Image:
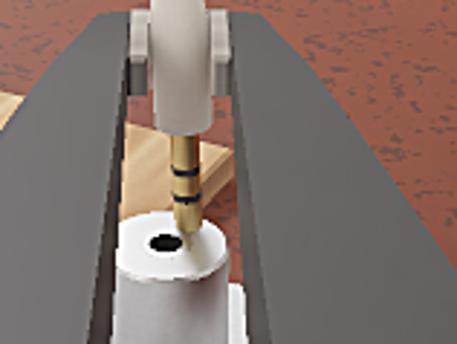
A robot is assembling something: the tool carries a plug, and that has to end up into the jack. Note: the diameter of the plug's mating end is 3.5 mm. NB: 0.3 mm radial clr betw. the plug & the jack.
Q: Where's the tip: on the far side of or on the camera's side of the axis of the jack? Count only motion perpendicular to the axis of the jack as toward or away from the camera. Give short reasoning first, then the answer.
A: Tip at (189, 228), jack at (165, 243)
Gap along the axis ≈ 0.2 mm
Pushed straight in, it lands at (189, 229)
Its miss has a component of 14.1 px away from the camera
Scale that way ≈ 4.5 px/mm
Offset = 14.1 / 4.5 = 3.1 mm
=> far side
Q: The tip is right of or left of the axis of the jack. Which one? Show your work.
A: Tip at (189, 228), jack at (165, 243)
Gap along the axis ≈ 0.2 mm
Pushed straight in, it lands at (189, 229)
Its miss has a component of 23.8 px right
Scale that way ≈ 8.3 px/mm
Offset = 23.8 / 8.3 = 2.9 mm
=> right
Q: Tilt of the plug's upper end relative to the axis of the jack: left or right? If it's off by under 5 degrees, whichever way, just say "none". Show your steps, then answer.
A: Tip at (189, 228)
20 mm back along its center line: (181, 75)
If it were straight, that would be at (189, 75)
The difference has a component of 8.1 px left
At about 8.45 px/mm, that's 8.1 / 8.45 = 1.0 mm
Its upper end leans asin(1.0 / 20) = 3° that way, so its tip points right
=> none
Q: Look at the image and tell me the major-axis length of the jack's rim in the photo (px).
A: 34
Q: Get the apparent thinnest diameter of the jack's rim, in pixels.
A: 19
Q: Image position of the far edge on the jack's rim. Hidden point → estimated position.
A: (165, 234)
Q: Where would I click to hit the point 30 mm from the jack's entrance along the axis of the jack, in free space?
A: (164, 7)
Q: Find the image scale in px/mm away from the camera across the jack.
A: 4.6
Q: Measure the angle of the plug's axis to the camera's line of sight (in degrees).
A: 59
